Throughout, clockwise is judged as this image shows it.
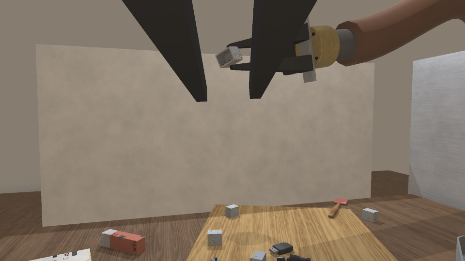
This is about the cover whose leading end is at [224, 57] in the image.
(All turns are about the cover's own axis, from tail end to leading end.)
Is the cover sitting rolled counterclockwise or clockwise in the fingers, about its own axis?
counterclockwise
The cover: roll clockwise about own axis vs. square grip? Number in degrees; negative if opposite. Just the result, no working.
-15
